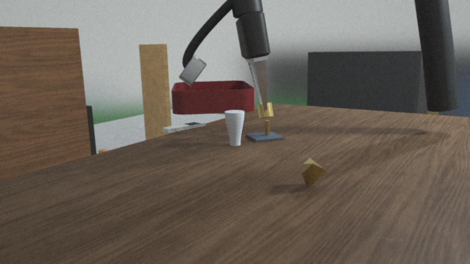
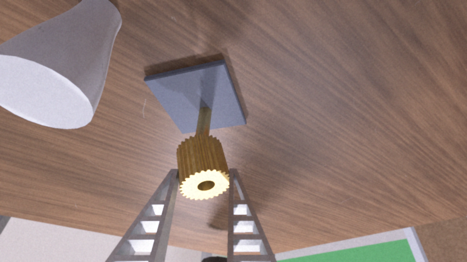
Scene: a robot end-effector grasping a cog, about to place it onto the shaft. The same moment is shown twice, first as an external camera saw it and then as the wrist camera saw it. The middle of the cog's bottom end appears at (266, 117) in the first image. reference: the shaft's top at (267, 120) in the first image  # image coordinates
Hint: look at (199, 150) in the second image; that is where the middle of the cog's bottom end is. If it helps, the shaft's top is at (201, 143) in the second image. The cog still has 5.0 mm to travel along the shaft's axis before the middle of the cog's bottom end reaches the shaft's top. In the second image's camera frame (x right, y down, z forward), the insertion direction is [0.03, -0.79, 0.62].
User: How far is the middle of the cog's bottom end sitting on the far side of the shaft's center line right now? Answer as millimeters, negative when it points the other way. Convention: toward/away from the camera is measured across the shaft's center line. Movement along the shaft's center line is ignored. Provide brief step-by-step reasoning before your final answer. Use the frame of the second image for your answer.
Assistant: The second image: leading end at (199, 150), shaft at (201, 143)
The first image: leading end at (266, 117), shaft at (267, 120)
Let g be the gap along the axis, d the offset away from the second image's camera, and s the offset to the right in the second image
s ≈ -0.3 mm
In the second image it looks 3.4 mm out along the axis: 0.83 g + 0.56 d = 3.4
In the first image it looks -1.2 mm across the axis (right is positive): 1.0 d + 0.04 s = -1.2
Solving: g = 4.9 mm, d = -1.2 mm
So: -1.2
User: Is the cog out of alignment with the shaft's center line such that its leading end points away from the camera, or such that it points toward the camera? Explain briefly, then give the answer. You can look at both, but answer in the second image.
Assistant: Leading end at (199, 150)
20 mm back along its center line: (205, 183)
If it were straight, that would be at (194, 187)
The difference has a component of 3.2 px toward the camera
At about 0.97 px/mm, that's 3.2 / 0.97 = 3.3 mm
Its rear end leans asin(3.3 / 20) = 9° that way, so its leading end points away from the camera
So: away
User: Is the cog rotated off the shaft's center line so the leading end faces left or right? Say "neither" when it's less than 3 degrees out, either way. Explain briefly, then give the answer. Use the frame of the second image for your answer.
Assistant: Leading end at (199, 150)
20 mm back along its center line: (205, 183)
If it were straight, that would be at (194, 187)
The difference has a component of 10.8 px right
At about 2.29 px/mm, that's 10.8 / 2.29 = 4.7 mm
Its rear end leans asin(4.7 / 20) = 14° that way, so its leading end points left
So: left
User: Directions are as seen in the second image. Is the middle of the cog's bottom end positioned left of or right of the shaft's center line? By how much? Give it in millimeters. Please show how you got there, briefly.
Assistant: Leading end at (199, 150), shaft at (201, 143)
Gap along the axis ≈ 5.0 mm
Pushed straight on, it lands at (200, 141)
Its miss has a component of 0.6 px left
Scale that way ≈ 1.98 px/mm
Offset = 0.6 / 1.98 = 0.3 mm
So: 0.3 mm left
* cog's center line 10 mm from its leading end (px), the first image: (265, 111)
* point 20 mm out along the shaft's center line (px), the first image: (267, 107)
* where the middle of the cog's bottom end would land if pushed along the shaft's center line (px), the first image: (266, 120)
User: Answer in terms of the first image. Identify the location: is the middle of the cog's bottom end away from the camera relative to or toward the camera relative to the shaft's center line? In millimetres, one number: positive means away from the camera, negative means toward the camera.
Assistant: -0.3
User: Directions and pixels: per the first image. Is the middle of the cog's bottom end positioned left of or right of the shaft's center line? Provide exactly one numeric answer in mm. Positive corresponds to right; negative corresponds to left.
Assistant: -1.2
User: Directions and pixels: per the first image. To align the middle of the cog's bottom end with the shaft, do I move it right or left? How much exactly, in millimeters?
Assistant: 1.2 mm right
